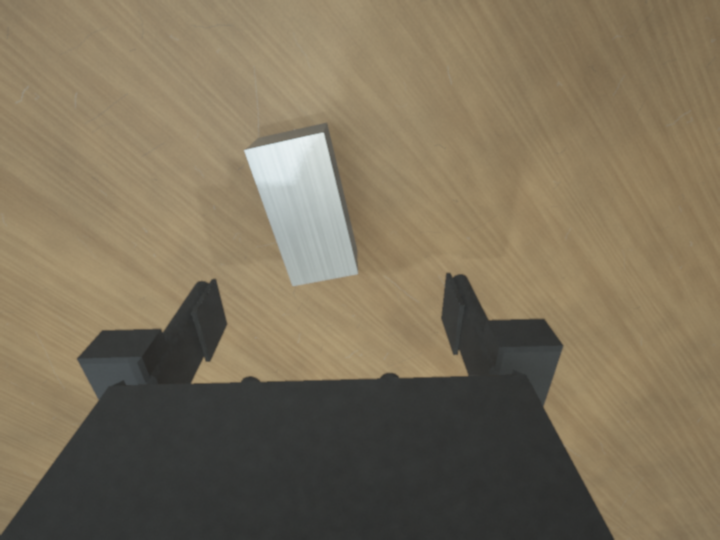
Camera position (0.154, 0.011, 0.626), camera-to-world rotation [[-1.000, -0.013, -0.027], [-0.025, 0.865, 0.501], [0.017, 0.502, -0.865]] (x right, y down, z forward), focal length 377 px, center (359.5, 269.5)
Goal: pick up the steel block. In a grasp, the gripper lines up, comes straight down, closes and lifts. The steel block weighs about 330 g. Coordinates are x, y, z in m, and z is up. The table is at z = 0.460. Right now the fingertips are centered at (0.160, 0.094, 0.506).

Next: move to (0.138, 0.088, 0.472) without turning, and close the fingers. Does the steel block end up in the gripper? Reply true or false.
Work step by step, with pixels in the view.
Open fingertips: (292, 249) and (478, 244)
Their height above the table: 0.012 m
Way in: a finger hits the steel block at (290, 281).
Answer: false

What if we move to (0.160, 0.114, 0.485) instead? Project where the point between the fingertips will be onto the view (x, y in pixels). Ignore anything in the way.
(335, 308)

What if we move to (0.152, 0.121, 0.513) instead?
(353, 364)

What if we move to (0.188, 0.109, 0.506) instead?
(265, 328)

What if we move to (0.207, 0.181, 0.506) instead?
(240, 442)

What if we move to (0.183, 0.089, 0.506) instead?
(270, 286)
